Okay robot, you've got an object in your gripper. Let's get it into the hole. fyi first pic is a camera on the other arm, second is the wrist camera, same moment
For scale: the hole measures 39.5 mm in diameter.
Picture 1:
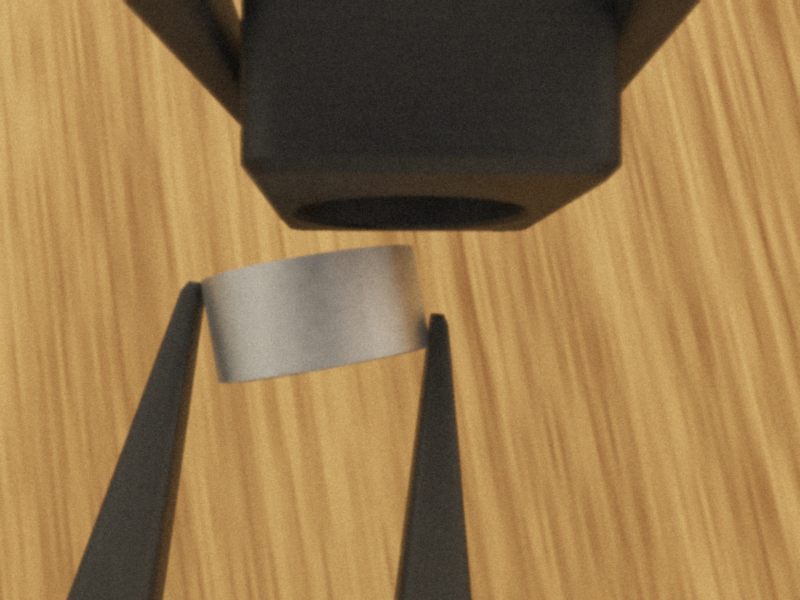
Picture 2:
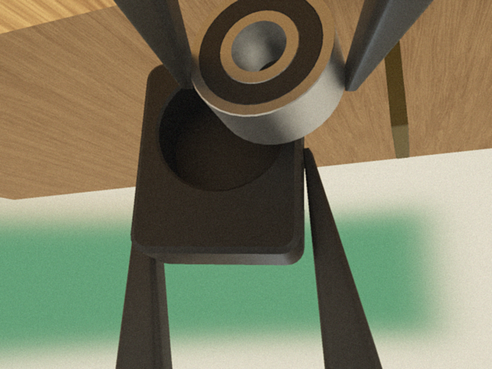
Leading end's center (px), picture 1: [308, 264]
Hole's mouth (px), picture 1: [410, 215]
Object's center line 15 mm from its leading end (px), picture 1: [322, 345]
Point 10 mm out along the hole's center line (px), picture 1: [411, 273]
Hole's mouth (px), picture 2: [220, 126]
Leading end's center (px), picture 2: [277, 81]
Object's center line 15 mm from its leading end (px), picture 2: [262, 53]
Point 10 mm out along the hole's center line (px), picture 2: [212, 112]
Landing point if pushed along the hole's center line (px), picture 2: [280, 94]
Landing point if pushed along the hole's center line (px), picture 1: [308, 222]

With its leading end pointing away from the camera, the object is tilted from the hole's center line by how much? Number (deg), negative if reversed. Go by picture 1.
-0.4

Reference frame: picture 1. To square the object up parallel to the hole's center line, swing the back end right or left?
Left

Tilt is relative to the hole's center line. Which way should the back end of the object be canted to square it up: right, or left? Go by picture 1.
It should be canted left.

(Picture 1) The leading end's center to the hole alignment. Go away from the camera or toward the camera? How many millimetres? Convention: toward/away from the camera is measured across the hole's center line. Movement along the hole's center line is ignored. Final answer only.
Toward, 10.0 mm

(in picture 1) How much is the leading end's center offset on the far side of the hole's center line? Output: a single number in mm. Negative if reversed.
10.0
